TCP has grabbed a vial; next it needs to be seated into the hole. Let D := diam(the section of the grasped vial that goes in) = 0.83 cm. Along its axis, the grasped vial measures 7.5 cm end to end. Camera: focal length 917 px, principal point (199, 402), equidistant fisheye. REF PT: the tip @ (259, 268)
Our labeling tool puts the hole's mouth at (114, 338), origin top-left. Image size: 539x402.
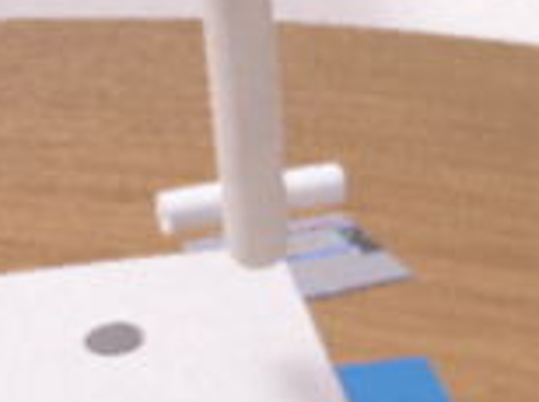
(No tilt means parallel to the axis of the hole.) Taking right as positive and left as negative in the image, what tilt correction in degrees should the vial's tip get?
-2°
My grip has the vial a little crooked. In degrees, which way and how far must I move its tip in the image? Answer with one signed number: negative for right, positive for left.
2°
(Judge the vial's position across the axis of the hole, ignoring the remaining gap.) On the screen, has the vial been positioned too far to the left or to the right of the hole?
It has been positioned too far to the right.
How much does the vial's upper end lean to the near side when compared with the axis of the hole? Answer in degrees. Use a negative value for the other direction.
-6
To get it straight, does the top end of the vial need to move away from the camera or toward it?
Toward
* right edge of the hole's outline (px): (146, 336)
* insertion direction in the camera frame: [0.05, 0.80, 0.60]
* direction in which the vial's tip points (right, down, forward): [0.10, 0.86, 0.51]
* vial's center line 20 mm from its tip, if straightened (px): (256, 123)
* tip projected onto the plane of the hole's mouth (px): (261, 328)
